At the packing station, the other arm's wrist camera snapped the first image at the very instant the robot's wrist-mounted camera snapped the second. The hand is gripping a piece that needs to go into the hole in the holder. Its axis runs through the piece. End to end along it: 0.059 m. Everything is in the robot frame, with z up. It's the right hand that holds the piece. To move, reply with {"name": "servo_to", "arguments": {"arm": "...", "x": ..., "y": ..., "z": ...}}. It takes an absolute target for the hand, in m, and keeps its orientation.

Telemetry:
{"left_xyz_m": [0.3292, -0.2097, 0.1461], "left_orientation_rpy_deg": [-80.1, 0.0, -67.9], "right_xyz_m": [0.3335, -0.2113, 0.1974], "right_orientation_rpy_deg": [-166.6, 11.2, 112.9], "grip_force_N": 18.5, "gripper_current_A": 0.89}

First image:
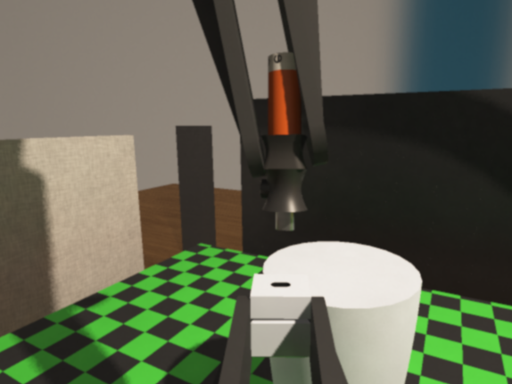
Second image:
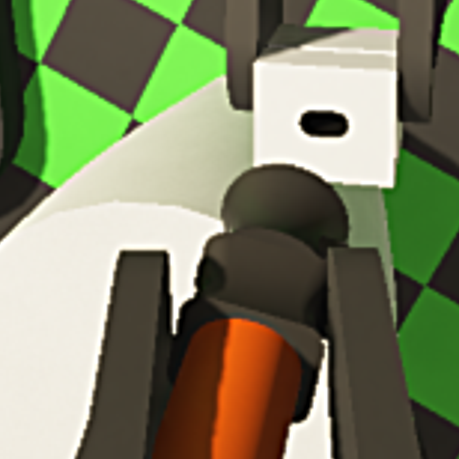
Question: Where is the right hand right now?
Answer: [0.3335, -0.2113, 0.1974]
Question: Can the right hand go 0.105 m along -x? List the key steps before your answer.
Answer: Now at [0.3335, -0.2113, 0.1974]
Move by [-0.1050, 0.0000, 0.0000]
x: 0.3335 - 0.1050 = 0.2285
y: -0.2113 + 0.0000 = -0.2113
z: 0.1974 + 0.0000 = 0.1974
So: {"name": "servo_to", "arguments": {"arm": "right", "x": 0.2285, "y": -0.2113, "z": 0.1974}}
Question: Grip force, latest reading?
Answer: 18.5 N
